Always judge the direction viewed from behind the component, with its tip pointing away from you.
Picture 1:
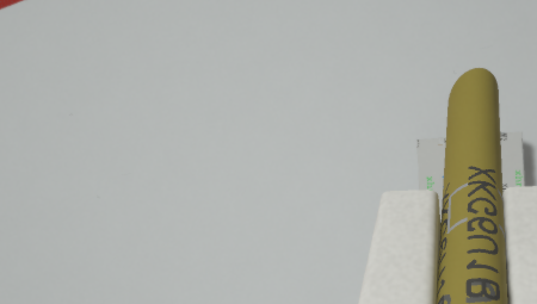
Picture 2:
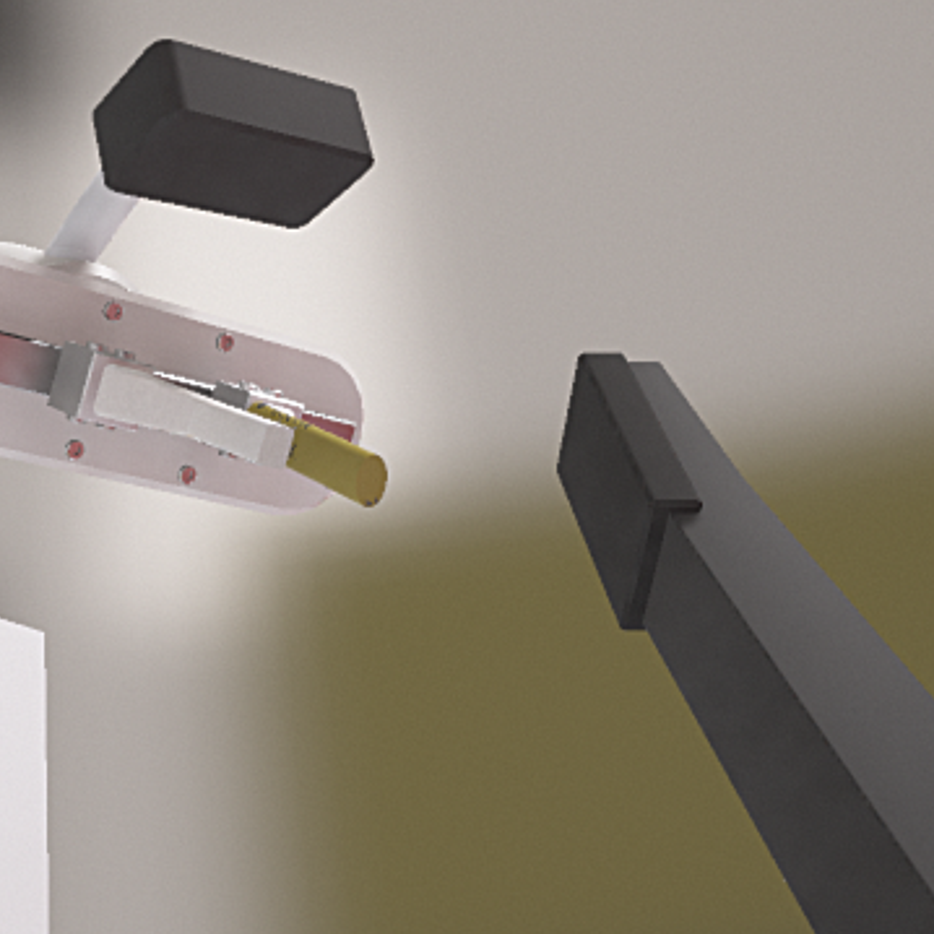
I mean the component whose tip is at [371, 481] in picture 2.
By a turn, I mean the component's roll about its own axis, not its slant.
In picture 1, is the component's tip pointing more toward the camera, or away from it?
away
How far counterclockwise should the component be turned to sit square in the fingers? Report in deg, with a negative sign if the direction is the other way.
+17
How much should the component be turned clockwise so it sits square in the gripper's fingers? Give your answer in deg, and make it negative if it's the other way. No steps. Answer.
-17
